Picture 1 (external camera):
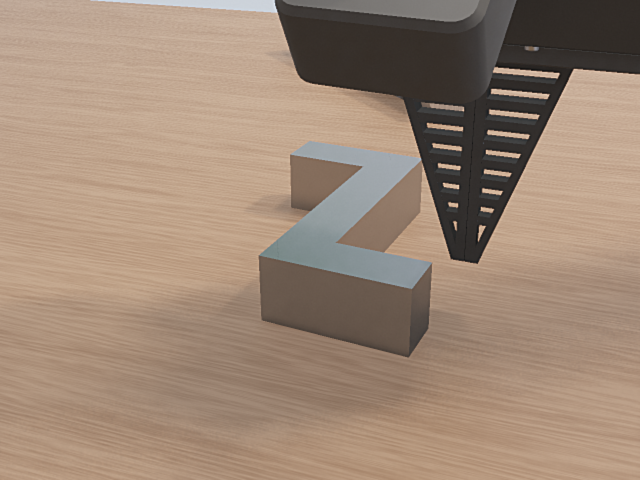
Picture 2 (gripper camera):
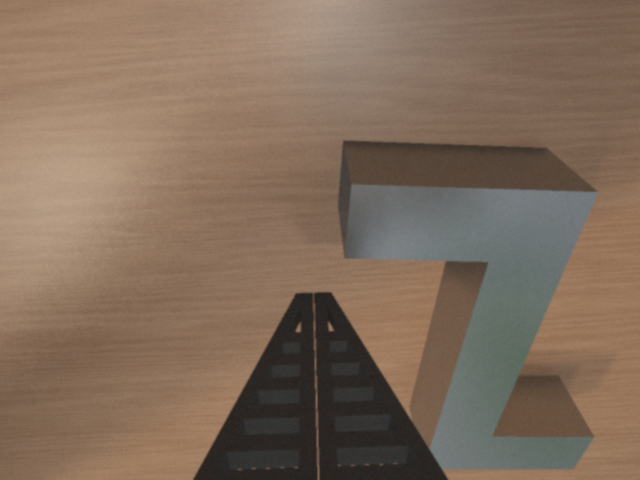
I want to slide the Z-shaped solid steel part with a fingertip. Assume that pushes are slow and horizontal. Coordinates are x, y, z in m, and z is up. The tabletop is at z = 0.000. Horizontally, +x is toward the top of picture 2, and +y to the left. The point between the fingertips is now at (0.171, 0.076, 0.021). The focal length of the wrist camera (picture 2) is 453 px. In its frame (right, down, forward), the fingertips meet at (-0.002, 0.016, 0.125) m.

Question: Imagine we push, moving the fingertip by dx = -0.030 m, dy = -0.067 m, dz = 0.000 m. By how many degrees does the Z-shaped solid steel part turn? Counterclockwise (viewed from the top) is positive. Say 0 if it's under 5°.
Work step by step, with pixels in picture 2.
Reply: The push goes from (313, 297) to (525, 366).
In picture 2, it goes mostly right.
The center of mass is at (476, 330). Projected to the push's height, it's at (484, 348).
The push's line passes through the center of mass.
Pushing right, through the center of mass, slides it with almost no turn.
Answer: 0
